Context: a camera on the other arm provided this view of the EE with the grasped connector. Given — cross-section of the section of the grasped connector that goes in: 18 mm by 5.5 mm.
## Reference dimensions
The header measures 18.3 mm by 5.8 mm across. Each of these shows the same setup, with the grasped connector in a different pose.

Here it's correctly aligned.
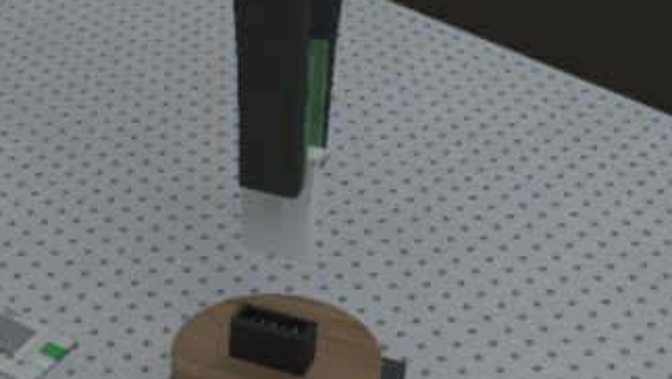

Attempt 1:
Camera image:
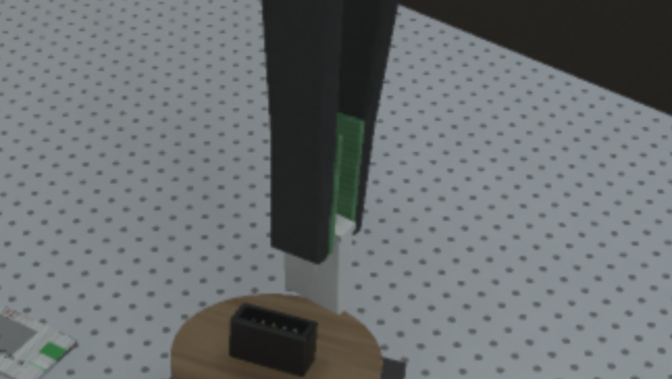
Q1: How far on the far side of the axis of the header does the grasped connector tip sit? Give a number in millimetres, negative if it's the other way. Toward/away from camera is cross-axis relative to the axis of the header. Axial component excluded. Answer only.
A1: 8

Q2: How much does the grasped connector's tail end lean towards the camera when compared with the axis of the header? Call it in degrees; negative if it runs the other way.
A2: 11.8

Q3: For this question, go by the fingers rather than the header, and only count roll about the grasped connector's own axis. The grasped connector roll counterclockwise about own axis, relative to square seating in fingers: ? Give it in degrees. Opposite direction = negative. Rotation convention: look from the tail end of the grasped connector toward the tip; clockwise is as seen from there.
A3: -4.6

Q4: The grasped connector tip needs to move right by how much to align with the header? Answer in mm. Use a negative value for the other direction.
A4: -11

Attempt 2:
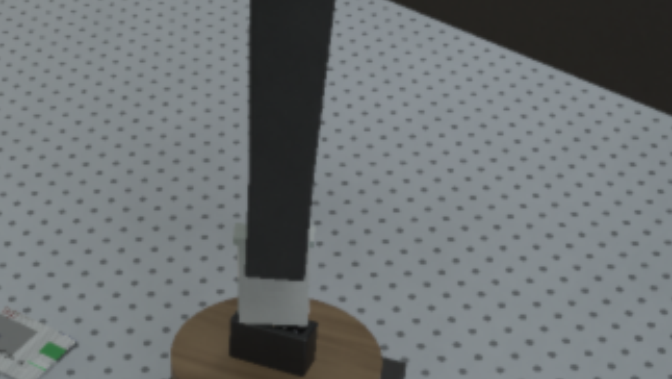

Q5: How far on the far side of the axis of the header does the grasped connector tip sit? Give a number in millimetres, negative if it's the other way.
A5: 0

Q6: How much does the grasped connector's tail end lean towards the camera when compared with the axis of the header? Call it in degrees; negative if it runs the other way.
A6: 8.0

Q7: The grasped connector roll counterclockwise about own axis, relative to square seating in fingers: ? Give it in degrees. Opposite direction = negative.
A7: -0.1

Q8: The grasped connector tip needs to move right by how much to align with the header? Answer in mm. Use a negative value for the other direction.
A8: 0

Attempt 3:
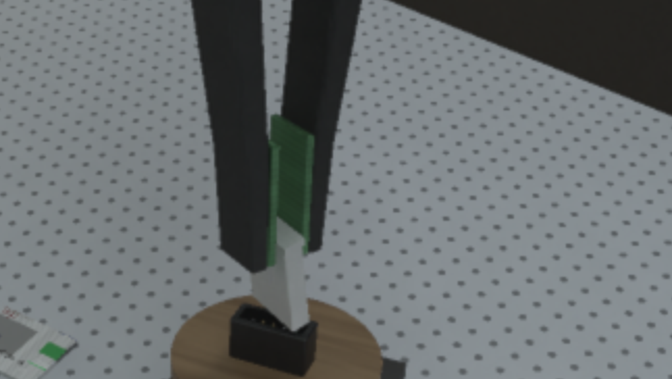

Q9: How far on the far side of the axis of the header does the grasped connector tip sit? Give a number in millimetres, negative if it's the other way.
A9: 1

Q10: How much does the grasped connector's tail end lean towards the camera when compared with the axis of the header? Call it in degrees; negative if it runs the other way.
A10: 9.5

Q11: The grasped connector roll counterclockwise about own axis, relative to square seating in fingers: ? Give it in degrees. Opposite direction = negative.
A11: 0.3

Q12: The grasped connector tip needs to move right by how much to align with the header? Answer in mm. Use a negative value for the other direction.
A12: -2

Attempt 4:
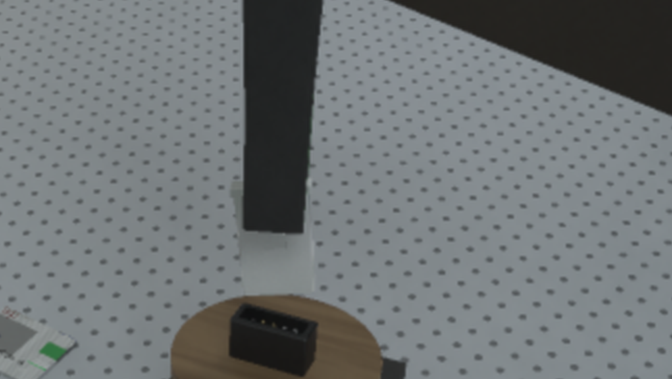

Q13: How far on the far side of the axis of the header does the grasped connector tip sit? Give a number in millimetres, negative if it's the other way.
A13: -2

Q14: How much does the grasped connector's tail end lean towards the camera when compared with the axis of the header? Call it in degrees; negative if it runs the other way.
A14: -8.7

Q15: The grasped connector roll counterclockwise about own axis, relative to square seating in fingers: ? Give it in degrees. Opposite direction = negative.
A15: 0.4

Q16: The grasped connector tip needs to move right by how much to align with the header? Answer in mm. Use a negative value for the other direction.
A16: -1

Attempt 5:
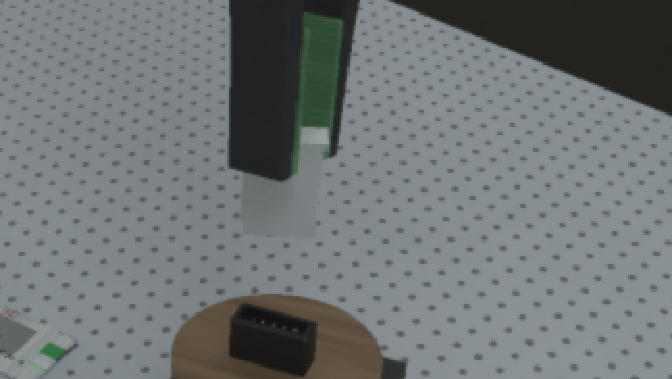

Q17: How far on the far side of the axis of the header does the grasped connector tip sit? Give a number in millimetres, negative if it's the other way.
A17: 0

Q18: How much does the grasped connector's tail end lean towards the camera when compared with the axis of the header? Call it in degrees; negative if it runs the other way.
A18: 10.4

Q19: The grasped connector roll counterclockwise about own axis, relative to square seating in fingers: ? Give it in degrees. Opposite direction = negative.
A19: 32.8

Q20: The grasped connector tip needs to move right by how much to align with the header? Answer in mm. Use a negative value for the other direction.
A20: 0

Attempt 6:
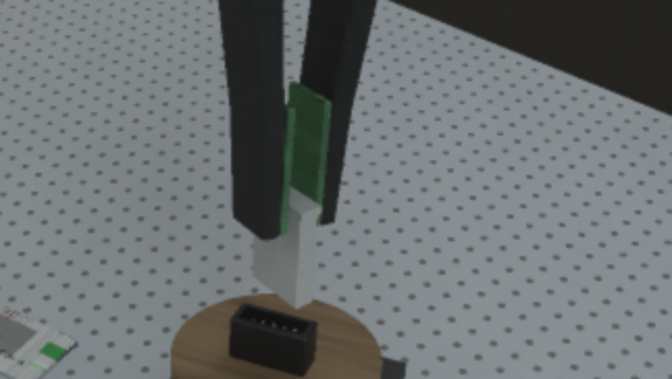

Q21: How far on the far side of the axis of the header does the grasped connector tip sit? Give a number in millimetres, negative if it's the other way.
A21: 0

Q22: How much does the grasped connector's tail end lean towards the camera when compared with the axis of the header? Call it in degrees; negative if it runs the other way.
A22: 2.5

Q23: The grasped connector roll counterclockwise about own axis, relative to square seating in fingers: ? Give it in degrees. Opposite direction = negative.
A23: 5.7

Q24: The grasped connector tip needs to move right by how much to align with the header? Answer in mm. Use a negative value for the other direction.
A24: -2

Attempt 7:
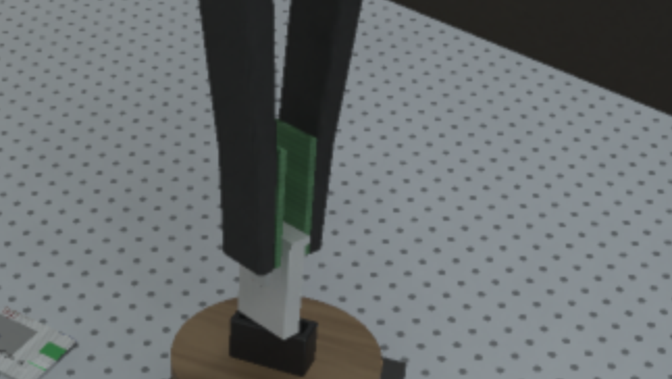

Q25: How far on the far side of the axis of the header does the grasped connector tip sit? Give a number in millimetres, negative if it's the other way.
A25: -1

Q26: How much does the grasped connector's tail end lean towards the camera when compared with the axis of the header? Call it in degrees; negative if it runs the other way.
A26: -2.4

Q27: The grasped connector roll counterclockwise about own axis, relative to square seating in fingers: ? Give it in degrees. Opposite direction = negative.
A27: 0.0

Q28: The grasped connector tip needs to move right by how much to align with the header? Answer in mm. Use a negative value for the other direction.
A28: 2
